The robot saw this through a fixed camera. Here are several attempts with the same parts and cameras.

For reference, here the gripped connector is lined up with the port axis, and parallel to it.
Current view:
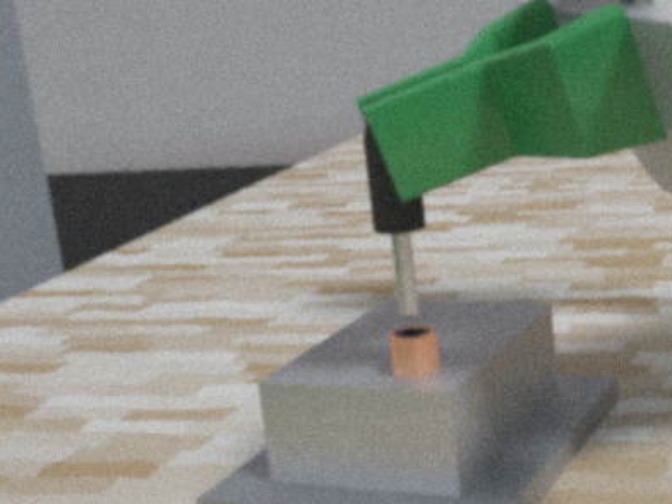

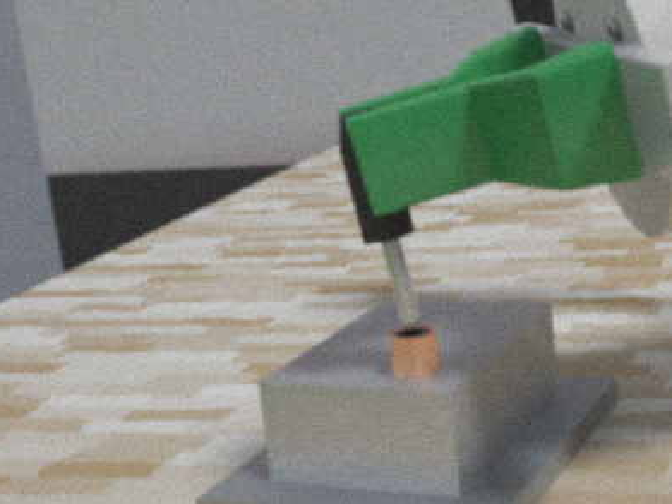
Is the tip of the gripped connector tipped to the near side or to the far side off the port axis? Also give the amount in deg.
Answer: 4° to the near side
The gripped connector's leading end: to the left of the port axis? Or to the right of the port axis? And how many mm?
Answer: 0 mm
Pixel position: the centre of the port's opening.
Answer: (411, 332)
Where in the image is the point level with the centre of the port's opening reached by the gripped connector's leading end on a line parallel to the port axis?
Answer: (413, 335)

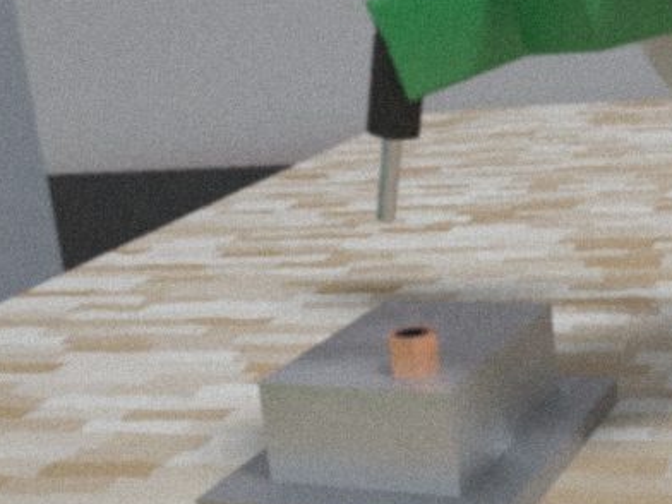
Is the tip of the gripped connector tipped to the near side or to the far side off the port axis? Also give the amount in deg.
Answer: 8° to the far side
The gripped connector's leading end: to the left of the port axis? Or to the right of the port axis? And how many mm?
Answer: 3 mm left
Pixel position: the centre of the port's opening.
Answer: (411, 332)
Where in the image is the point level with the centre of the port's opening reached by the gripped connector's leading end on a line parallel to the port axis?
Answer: (397, 331)

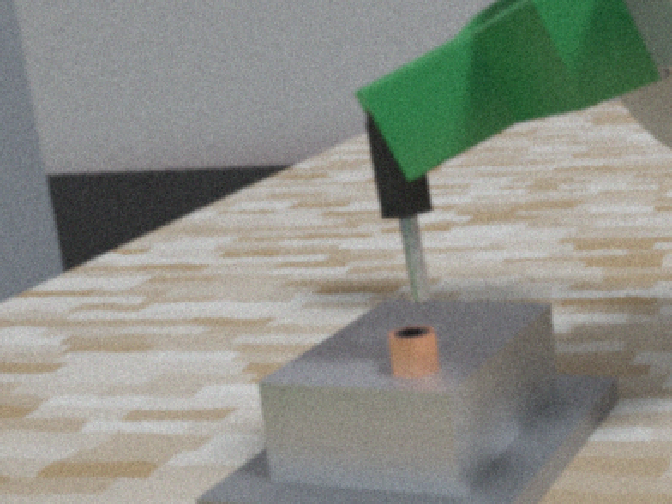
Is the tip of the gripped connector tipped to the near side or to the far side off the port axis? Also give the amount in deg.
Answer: 5° to the near side
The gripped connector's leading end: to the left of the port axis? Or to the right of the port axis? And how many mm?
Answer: 3 mm right
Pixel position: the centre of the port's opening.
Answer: (411, 332)
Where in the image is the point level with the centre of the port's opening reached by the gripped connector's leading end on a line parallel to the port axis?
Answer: (425, 330)

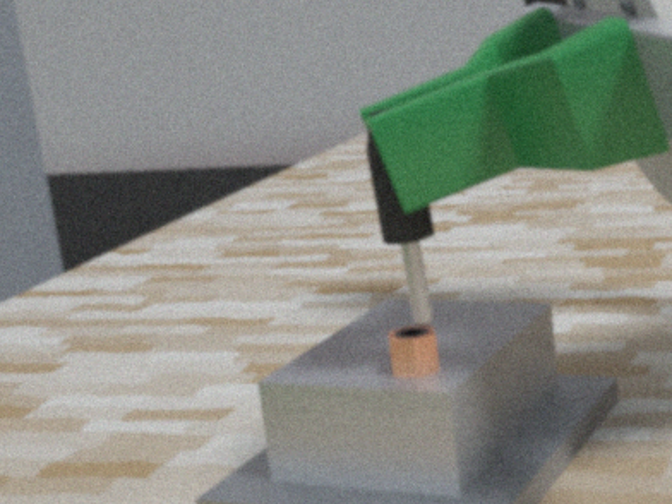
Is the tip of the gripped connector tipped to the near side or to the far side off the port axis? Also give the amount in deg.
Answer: 1° to the far side
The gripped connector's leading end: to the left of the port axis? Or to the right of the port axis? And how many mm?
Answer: 3 mm right
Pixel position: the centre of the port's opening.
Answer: (411, 332)
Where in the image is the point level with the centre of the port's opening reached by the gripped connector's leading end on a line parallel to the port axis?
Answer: (425, 330)

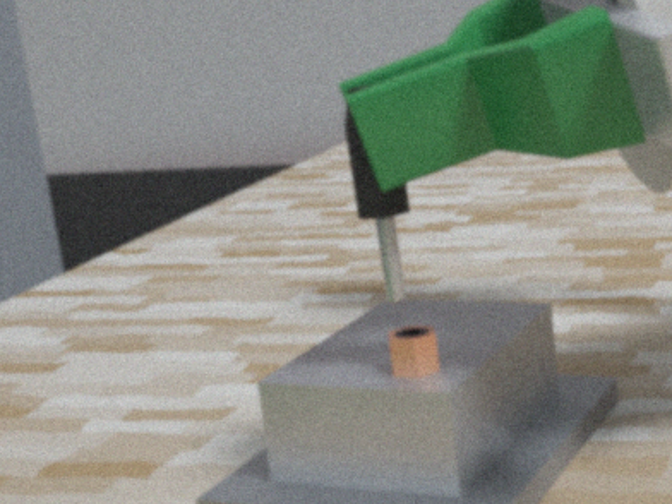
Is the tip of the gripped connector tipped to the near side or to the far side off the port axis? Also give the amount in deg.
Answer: 3° to the near side
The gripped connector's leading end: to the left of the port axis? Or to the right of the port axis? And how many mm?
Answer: 2 mm left
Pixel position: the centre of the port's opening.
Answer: (411, 332)
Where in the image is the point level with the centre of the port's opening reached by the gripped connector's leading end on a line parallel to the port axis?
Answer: (400, 331)
